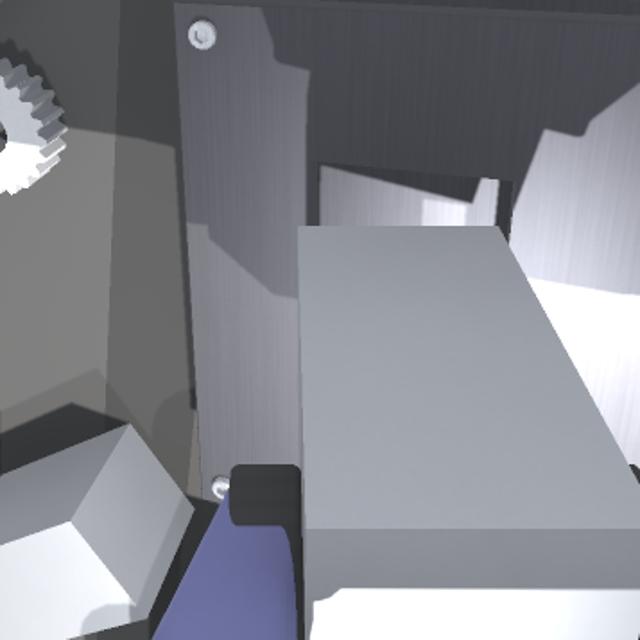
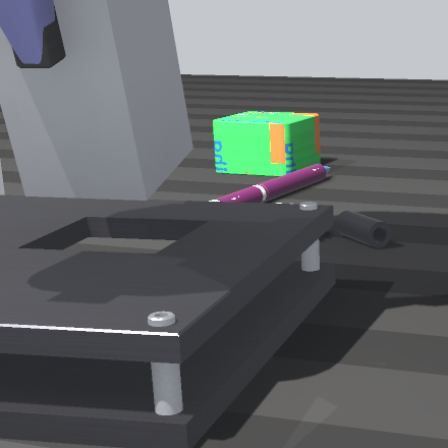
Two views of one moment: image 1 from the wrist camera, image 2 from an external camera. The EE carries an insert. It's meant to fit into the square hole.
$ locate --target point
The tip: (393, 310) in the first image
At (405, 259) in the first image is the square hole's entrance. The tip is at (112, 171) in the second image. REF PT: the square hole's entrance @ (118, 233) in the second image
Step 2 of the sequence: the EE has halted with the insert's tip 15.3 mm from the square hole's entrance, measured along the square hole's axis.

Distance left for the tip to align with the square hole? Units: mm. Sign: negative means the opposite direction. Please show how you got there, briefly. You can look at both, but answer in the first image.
Tip at (393, 310), square hole at (405, 259)
Gap along the axis ≈ 15.3 mm
Pushed straight in, it lands at (403, 259)
Its miss has a component of 1.8 px left
Scale that way ≈ 5.86 px/mm
Offset = 1.8 / 5.86 = 0.3 mm
=> -0.3
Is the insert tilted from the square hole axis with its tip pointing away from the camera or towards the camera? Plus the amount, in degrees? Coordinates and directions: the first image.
Away, 2°
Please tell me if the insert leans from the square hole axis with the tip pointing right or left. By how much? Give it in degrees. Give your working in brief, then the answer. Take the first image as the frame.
Tip at (393, 310)
30 mm back along its center line: (428, 466)
If it were straight, that would be at (363, 460)
The difference has a component of 65.3 px right
At about 8.82 px/mm, that's 65.3 / 8.82 = 7.4 mm
Its tail end leans asin(7.4 / 30) = 14° that way, so its tip points left
=> Left, 14°
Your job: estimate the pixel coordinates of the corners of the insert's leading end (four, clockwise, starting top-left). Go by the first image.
(297, 225), (498, 225), (480, 388), (297, 388)
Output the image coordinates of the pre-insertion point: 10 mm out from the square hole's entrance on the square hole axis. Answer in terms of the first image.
(399, 291)
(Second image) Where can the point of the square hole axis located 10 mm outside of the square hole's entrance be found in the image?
(114, 193)
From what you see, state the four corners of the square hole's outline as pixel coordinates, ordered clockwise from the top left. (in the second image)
(17, 248), (86, 216), (208, 220), (155, 253)
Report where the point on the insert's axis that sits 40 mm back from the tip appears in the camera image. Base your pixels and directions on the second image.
(75, 2)
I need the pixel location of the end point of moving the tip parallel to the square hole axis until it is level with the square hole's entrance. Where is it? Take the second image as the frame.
(118, 233)
